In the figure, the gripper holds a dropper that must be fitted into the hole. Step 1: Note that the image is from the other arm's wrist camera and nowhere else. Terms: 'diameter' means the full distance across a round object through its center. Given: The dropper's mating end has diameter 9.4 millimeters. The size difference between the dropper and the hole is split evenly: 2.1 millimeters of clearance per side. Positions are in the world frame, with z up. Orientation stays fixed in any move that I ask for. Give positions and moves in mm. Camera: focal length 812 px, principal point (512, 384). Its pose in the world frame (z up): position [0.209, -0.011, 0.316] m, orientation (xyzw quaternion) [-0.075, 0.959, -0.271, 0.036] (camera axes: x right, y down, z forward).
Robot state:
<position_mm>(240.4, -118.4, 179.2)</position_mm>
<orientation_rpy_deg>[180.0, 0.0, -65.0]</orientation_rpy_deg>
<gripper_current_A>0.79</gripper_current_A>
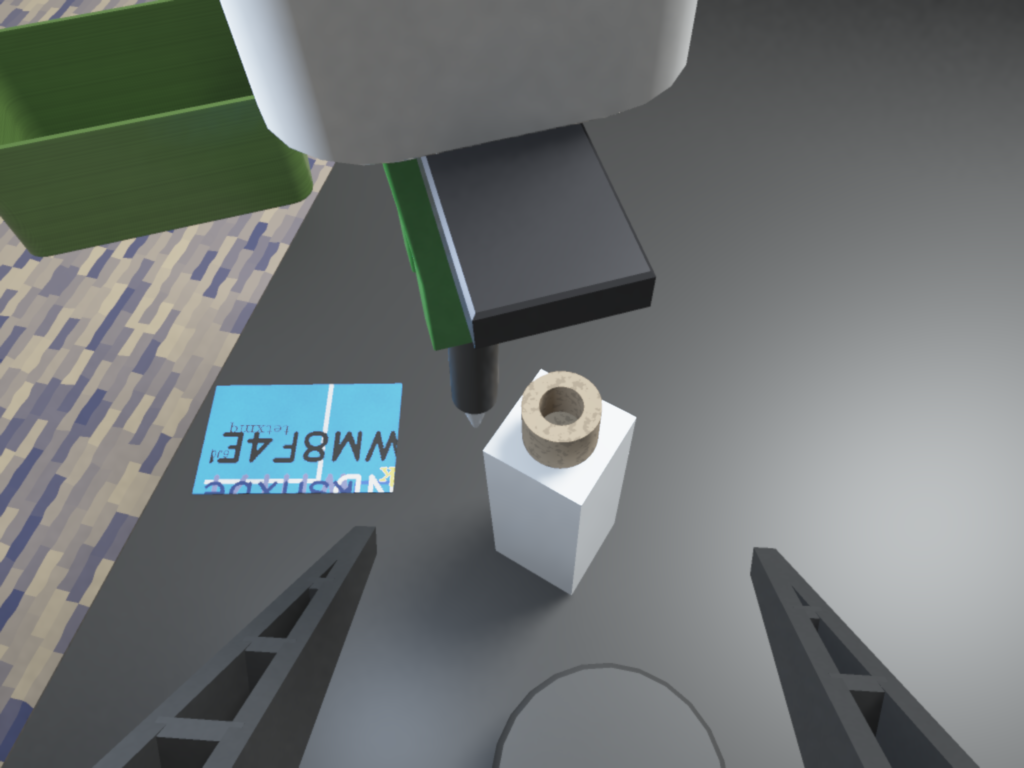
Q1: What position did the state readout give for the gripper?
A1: (240.4, -118.4, 179.2)

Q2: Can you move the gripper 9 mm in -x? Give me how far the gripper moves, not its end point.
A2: (-9.0, 0.0, 0.0)

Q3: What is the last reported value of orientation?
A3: [180.0, 0.0, -65.0]
